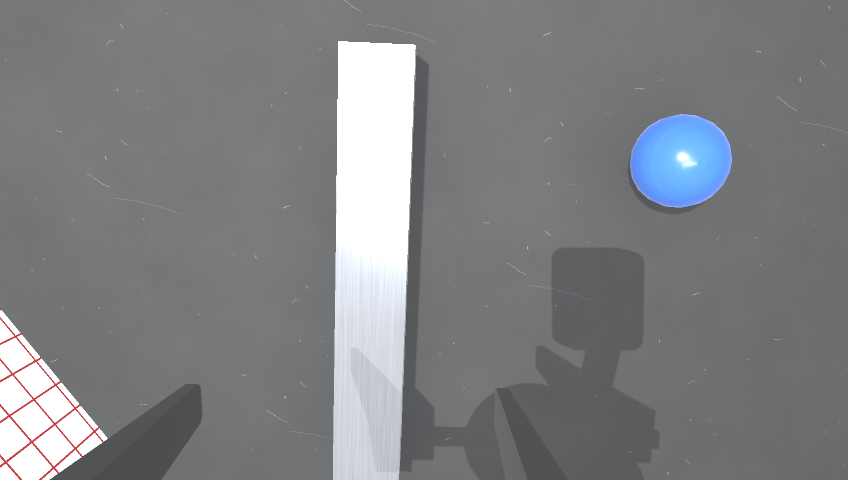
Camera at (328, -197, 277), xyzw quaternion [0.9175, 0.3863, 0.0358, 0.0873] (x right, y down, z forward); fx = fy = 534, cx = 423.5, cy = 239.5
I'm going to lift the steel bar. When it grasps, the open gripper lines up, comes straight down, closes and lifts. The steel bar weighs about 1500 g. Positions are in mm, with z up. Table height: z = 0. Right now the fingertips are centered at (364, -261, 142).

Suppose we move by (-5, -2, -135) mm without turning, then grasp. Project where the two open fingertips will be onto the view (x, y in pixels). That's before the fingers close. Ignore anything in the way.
(297, 271) and (450, 273)

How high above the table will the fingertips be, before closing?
7 mm

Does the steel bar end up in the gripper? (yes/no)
yes

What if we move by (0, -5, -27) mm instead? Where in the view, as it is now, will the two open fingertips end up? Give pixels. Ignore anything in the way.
(226, 369) and (473, 372)

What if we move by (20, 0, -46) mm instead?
(295, 376) and (516, 379)
